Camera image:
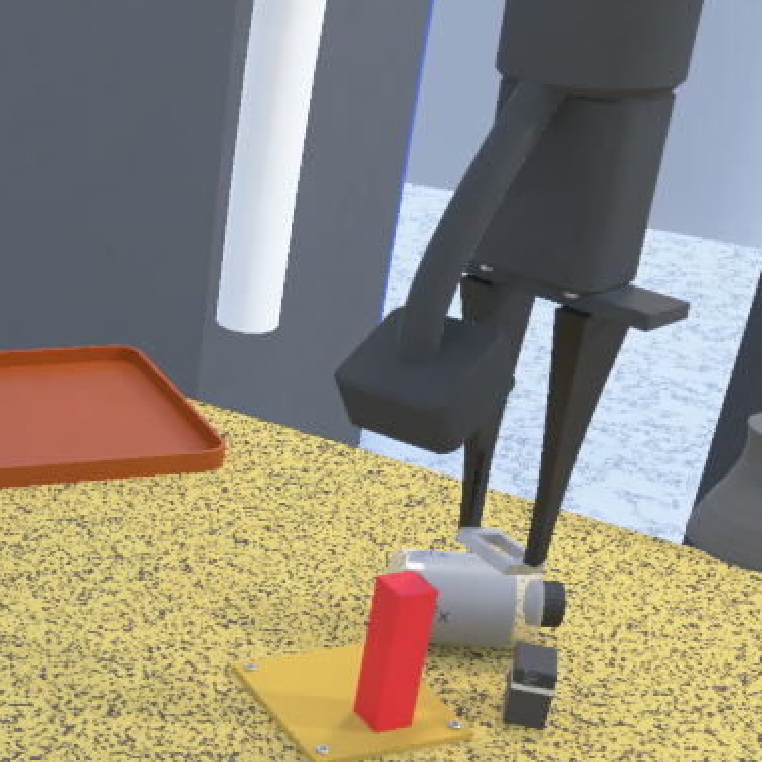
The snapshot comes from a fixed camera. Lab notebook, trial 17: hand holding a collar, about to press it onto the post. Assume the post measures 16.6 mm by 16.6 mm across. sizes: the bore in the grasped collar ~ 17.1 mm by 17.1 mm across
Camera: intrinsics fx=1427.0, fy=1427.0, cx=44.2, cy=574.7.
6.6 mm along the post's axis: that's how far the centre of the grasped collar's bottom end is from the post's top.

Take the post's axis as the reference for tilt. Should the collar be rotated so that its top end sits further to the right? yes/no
no
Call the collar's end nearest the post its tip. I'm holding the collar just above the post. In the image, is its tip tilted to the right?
No
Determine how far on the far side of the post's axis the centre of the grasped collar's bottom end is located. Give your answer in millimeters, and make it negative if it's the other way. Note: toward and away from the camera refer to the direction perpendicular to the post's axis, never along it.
23
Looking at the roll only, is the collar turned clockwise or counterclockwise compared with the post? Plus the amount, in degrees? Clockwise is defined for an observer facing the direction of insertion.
16° counterclockwise
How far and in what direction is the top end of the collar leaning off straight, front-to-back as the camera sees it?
8° away from the camera
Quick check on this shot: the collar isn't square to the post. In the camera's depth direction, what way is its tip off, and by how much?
Toward the camera, 8°
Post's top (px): (407, 583)
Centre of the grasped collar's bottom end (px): (497, 556)
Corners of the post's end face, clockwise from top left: (376, 575), (414, 569), (439, 590), (400, 596)
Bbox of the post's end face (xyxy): [376, 569, 439, 596]
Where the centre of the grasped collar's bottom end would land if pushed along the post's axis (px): (494, 571)
